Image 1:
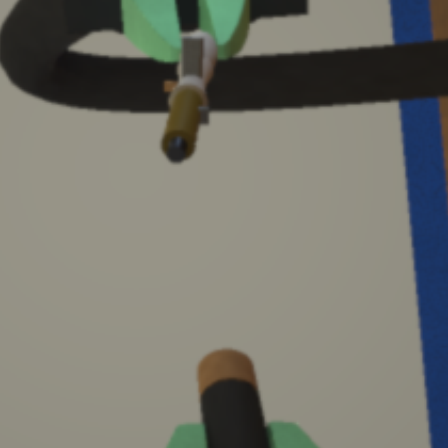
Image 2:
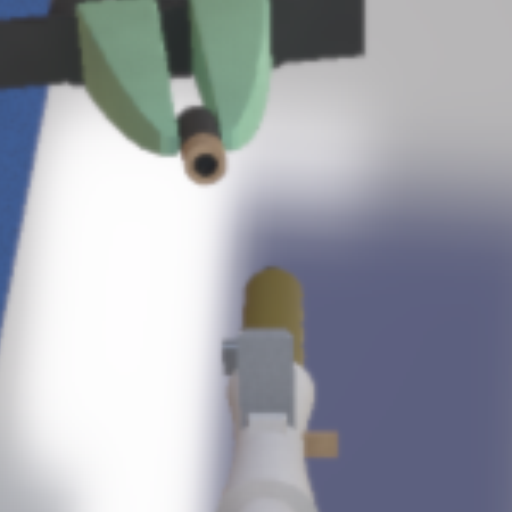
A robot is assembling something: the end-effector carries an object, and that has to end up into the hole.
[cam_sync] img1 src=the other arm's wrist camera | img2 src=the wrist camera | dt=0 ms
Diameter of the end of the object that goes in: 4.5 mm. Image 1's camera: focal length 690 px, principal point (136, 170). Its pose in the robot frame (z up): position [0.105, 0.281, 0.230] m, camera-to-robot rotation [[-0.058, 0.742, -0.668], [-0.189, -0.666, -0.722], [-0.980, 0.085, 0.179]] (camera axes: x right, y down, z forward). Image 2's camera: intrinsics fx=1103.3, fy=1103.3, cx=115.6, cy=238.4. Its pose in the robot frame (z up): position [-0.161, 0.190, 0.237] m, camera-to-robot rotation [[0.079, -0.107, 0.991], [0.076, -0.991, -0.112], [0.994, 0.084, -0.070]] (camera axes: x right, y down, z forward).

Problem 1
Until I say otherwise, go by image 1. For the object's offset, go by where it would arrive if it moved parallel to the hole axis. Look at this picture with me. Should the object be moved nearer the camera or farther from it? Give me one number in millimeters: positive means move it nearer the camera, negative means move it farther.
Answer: -6.9 mm
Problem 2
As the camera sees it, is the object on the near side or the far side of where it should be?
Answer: the near side
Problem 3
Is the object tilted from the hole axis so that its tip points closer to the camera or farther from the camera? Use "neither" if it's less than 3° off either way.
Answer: neither
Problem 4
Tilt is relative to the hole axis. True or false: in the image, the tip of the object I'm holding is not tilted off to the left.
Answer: False
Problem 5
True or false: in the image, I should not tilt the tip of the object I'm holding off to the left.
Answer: True
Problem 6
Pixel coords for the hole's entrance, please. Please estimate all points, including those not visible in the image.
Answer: (225, 370)
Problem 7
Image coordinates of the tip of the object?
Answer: (175, 155)
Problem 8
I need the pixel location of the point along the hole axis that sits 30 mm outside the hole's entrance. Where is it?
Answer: (207, 257)
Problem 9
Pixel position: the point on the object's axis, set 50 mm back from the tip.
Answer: (194, 74)
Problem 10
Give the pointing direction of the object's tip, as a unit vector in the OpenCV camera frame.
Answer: [-0.16, 0.49, -0.86]
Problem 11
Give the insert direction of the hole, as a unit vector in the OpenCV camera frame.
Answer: [0.00, 0.47, -0.88]
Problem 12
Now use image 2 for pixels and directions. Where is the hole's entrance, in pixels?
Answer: (205, 165)
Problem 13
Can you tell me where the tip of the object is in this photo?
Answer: (273, 279)
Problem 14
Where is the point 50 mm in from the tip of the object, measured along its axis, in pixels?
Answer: (267, 498)
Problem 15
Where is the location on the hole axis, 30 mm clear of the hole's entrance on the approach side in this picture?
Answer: (221, 229)
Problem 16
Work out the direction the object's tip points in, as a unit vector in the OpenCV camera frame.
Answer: [0.14, -0.42, 0.90]
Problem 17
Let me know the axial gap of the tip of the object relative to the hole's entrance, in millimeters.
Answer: 61.1 mm
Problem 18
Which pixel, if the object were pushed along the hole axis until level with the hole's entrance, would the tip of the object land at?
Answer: (227, 132)
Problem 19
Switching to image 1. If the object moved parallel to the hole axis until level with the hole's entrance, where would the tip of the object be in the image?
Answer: (195, 339)
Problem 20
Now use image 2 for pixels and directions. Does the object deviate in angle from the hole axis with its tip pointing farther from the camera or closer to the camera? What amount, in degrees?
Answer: Farther, 3°
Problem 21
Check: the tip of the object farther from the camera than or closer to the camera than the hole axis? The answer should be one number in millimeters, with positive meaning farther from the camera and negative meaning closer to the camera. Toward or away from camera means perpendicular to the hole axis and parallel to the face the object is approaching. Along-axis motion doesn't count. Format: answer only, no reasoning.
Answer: -5.3
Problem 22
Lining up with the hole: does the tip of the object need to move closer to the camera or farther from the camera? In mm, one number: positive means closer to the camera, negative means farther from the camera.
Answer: -5.3
